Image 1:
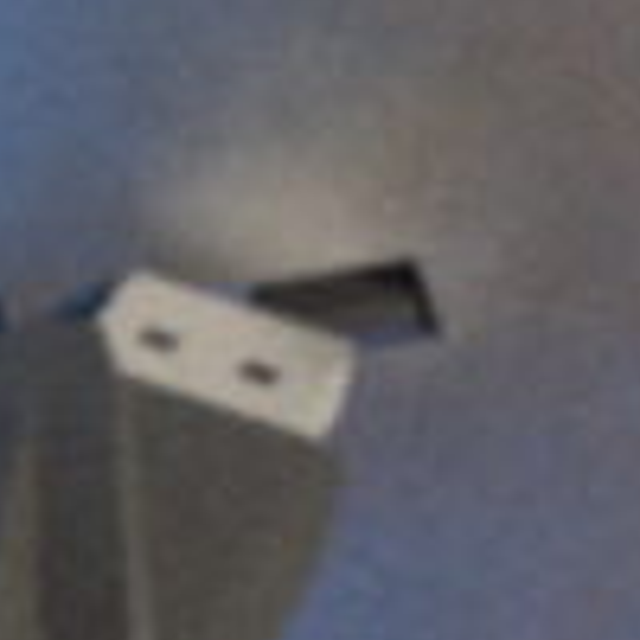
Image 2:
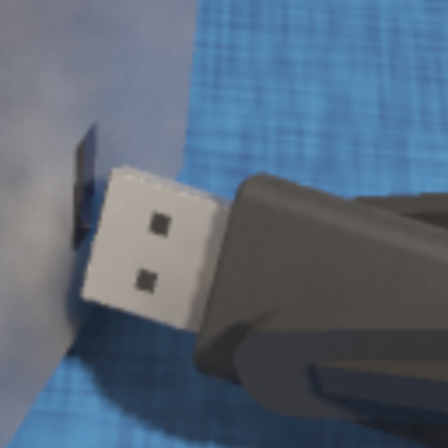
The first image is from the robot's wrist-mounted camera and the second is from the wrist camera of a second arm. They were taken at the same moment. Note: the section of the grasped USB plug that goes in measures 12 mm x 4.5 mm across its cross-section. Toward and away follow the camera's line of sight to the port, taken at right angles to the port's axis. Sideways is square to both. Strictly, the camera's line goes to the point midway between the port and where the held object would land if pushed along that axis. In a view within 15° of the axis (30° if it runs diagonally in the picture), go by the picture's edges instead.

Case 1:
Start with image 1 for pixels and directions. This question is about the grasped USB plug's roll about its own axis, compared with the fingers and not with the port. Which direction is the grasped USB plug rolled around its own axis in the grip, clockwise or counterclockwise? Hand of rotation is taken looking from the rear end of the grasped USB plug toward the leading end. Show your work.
Across its leading end, its midline runs from (127, 304) to (347, 377)
Square in the fingers, that would run from (131, 355) to (344, 325)
So it's rolled about 29° clockwise
Answer: clockwise

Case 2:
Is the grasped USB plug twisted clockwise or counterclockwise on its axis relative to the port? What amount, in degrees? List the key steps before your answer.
Across its leading end, its midline runs from (127, 304) to (347, 377)
Matched to the port, that would run from (132, 357) to (344, 324)
So it's rolled about 30° clockwise
Answer: 30° clockwise

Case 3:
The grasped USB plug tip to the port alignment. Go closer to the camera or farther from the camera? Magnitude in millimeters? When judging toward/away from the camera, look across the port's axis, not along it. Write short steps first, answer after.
Image 1: leading end at (236, 341), port at (318, 316)
Image 2: leading end at (102, 231), port at (84, 189)
Let g be the gap along the axis, d the offset away from image 1's camera, and s the offset to the right in image 1
s ≈ -2.8 mm
In image 1 it looks 3.3 mm out along the axis: 0.54 g + 0.84 d + 0.01 s = 3.3
In image 2 it looks 2.6 mm out along the axis: 0.96 g + 0.28 d + 0.03 s = 2.6
Solving: g = 2.0 mm, d = 2.7 mm
Answer: 2.7 mm closer

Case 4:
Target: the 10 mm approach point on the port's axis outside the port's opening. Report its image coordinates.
(258, 408)

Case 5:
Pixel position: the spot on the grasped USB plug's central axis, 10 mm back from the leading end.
(171, 434)

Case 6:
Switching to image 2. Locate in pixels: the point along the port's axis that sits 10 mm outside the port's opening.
(187, 222)

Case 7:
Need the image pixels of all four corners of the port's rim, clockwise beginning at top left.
(97, 117), (92, 227), (71, 258), (75, 148)

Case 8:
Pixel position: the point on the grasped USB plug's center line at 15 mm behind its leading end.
(255, 280)

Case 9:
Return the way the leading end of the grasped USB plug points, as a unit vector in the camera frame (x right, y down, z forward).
[-0.94, -0.32, 0.10]

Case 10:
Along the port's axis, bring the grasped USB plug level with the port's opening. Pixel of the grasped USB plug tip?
(81, 224)

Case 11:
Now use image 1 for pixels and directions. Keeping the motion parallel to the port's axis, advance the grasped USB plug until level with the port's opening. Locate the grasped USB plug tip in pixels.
(248, 323)
